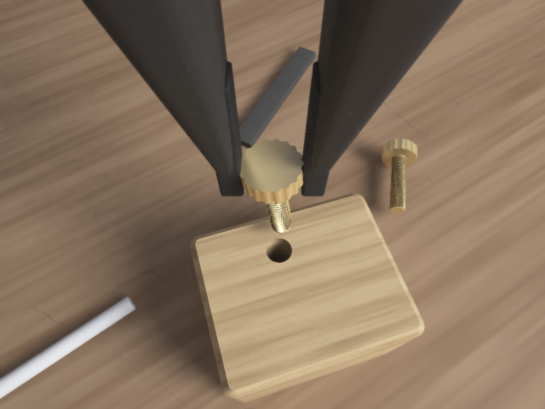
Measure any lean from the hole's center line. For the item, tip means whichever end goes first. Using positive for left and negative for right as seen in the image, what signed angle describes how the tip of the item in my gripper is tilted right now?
-6°

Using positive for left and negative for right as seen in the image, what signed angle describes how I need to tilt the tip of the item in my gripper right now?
6°

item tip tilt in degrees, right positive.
6

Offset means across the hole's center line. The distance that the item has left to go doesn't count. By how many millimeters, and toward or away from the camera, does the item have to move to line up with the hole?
6.3 mm toward the camera.

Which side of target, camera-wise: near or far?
Far.

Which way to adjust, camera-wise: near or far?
Near.
